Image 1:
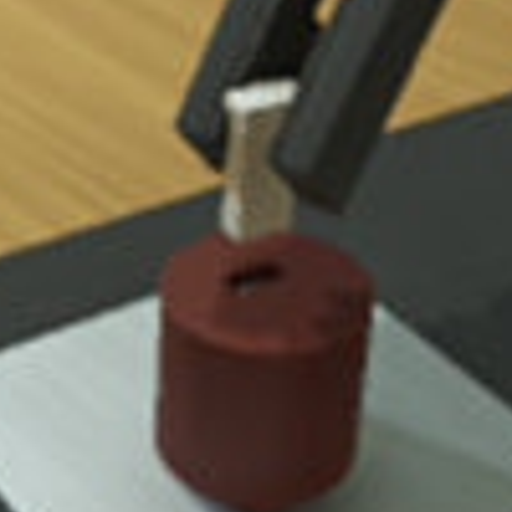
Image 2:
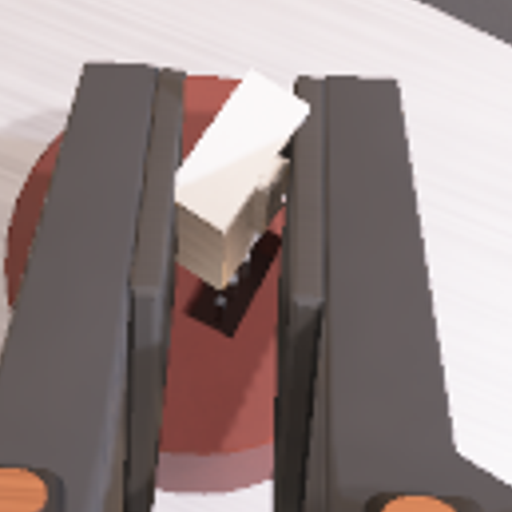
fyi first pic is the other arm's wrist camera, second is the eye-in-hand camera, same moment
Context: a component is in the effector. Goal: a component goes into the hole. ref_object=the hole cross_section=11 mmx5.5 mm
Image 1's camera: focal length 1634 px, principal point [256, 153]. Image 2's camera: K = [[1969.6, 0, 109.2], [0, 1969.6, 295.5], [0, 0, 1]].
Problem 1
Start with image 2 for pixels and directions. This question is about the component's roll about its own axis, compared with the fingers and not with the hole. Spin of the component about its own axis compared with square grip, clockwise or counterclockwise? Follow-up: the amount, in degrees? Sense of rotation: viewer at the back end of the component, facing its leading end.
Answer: Clockwise, 30°

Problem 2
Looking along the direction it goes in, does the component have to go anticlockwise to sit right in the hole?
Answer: Yes

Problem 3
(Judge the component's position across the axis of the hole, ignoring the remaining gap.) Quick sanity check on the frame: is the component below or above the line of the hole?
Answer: Above

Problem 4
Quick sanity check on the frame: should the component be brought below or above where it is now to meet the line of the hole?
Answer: Below

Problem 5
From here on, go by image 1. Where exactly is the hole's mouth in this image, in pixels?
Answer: [254, 276]

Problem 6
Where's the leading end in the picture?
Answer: [256, 228]

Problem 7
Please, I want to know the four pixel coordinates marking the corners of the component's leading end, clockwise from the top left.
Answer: [222, 228], [275, 214], [290, 228], [237, 243]

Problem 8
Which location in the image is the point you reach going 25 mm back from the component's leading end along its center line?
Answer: [266, 98]

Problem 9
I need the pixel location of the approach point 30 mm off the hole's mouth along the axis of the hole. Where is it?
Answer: [266, 126]

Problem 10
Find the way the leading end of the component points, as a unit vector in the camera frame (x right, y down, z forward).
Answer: [-0.06, 0.86, 0.50]

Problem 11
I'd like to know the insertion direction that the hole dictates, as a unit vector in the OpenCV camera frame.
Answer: [-0.07, 0.86, 0.51]

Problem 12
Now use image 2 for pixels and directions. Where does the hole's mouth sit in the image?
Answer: [233, 275]

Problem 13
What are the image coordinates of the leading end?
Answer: [230, 229]

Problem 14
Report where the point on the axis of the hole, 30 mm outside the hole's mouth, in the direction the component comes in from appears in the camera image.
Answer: [239, 193]

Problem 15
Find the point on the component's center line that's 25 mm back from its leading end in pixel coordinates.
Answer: [236, 151]

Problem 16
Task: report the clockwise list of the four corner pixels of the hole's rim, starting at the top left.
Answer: [234, 212], [285, 238], [232, 338], [180, 312]

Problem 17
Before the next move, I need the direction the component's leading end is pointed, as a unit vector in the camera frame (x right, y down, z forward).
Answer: [0.04, 0.21, 0.98]

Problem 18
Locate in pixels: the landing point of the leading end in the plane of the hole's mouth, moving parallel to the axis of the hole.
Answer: [228, 257]

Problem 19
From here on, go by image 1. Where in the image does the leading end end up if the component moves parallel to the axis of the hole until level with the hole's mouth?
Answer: [252, 282]
